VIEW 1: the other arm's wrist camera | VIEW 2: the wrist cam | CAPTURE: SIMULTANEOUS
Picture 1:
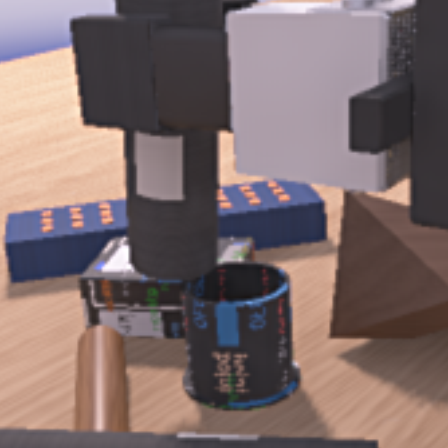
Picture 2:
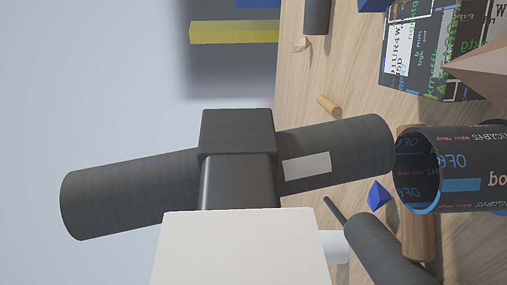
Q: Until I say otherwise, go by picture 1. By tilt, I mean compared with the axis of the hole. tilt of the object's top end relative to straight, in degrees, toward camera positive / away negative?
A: +9°

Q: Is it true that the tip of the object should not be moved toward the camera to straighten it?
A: No

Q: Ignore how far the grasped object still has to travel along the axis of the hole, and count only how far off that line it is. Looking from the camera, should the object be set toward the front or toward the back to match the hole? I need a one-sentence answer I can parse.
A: It should be set toward the front.

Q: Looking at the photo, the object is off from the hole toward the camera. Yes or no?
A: No

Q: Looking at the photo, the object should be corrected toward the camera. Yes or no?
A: Yes

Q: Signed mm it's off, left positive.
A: 17.2 mm

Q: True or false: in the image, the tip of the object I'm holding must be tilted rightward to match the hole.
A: True
